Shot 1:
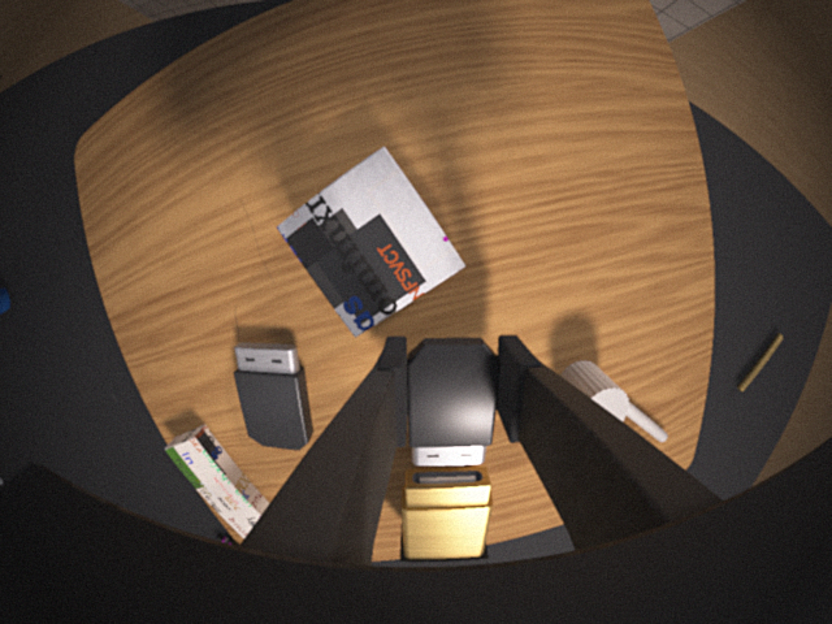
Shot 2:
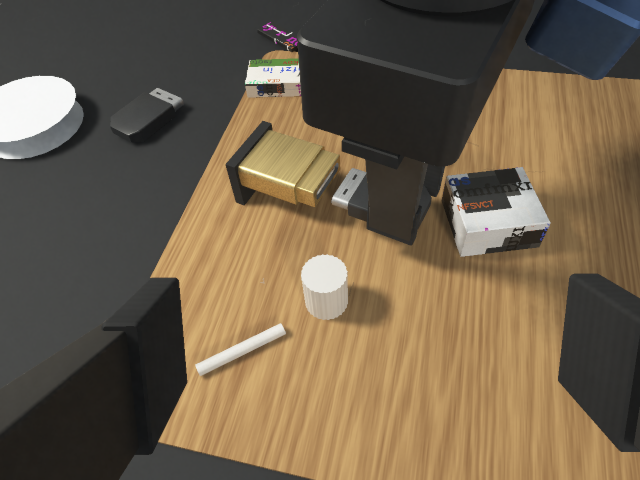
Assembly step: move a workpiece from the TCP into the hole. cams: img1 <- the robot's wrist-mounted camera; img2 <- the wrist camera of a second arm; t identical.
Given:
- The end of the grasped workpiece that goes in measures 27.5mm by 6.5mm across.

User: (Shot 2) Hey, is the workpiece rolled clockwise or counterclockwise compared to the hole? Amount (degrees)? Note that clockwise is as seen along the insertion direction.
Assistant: 0°
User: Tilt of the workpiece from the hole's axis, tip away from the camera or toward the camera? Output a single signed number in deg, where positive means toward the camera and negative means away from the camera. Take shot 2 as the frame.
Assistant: 0
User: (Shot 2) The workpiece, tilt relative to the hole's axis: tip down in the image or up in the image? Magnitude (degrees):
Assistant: 0°
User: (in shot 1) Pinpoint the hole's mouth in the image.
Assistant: (447, 477)
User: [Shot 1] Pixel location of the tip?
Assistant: (448, 459)
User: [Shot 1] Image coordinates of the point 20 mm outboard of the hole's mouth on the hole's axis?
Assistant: (449, 438)
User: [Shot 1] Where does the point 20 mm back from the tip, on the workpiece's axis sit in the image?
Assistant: (450, 417)
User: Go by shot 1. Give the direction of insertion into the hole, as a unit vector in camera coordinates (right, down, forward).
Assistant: [0.01, 0.96, 0.27]
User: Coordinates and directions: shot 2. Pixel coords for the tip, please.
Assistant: (342, 185)
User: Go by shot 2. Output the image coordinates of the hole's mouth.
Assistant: (327, 180)
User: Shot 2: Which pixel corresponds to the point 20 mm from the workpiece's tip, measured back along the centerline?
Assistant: (375, 196)
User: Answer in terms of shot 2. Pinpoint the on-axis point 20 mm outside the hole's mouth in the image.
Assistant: (359, 191)
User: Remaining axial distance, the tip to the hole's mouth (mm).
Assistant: 9 mm
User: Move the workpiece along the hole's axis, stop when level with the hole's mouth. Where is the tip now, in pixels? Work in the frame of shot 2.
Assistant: (327, 180)
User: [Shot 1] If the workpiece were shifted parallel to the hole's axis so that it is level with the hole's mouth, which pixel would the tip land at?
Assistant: (447, 477)
